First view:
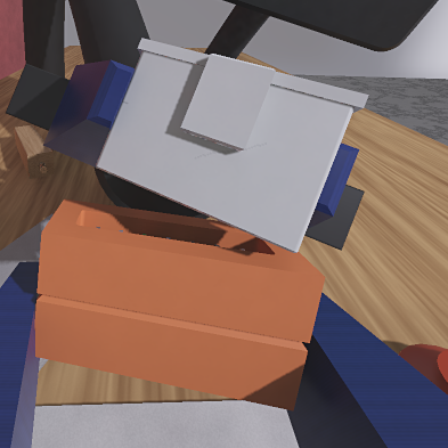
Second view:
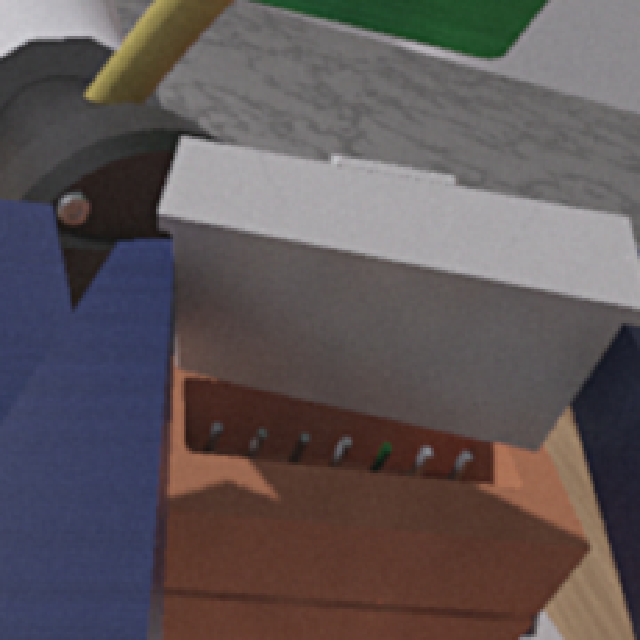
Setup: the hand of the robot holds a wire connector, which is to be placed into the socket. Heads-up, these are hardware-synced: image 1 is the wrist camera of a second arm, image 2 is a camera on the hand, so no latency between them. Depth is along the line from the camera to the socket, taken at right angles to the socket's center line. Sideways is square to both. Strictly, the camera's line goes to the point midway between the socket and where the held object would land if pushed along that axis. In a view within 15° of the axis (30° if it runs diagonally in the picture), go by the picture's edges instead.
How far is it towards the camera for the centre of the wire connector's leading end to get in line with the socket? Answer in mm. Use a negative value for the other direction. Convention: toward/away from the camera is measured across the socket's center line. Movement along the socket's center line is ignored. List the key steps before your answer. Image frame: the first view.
The first view: leading end at (184, 204), socket at (169, 230)
The second view: leading end at (353, 372), socket at (352, 431)
Let g be the gap along the axis, d the offset away from the first view's camera, and s the offset to the right in the first view
s ≈ 1.9 mm
In the first view it looks 4.6 mm out along the axis: 0.92 g + 0.39 d - 0.01 s = 4.6
In the second view it looks 4.0 mm out along the axis: 0.66 g - 0.67 d - 0.34 s = 4.0
Solving: g = 5.6 mm, d = -1.4 mm
So: -1.4

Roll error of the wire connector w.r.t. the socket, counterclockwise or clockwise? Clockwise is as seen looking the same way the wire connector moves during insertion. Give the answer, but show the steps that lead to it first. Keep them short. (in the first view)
Across its leading end, its midline runs from (99, 168) to (290, 250)
Matched to the socket, that would run from (95, 167) to (280, 244)
So it's rolled about 14° clockwise
So: clockwise

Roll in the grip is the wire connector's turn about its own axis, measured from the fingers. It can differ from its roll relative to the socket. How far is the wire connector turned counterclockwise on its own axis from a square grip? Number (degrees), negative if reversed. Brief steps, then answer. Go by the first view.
Across its leading end, its midline runs from (99, 168) to (290, 250)
Square in the fingers, that would run from (95, 167) to (282, 245)
So it's rolled about 12° clockwise
So: -12

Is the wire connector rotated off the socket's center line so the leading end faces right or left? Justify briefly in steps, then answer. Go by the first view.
Leading end at (184, 204)
20 mm back along its center line: (229, 94)
If it were straight, that would be at (203, 83)
The difference has a component of 29.2 px right
At about 6.58 px/mm, that's 29.2 / 6.58 = 4.4 mm
Its tail end leans asin(4.4 / 20) = 13° that way, so its leading end points left
So: left

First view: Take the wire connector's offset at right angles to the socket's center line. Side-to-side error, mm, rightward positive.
1.9 mm

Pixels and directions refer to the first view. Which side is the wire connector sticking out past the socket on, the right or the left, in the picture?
right

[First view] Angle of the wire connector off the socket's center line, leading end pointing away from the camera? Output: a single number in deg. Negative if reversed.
-15

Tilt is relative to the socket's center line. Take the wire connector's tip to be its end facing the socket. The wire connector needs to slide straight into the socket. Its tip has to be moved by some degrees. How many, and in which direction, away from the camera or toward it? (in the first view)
15 degrees, away from the camera.
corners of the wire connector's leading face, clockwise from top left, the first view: (94, 166), (104, 169), (284, 246), (298, 255)
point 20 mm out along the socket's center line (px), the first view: (185, 117)
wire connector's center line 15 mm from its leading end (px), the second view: (376, 284)
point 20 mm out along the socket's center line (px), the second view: (434, 278)
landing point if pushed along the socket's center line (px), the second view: (333, 412)
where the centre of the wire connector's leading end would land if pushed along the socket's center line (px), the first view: (180, 236)
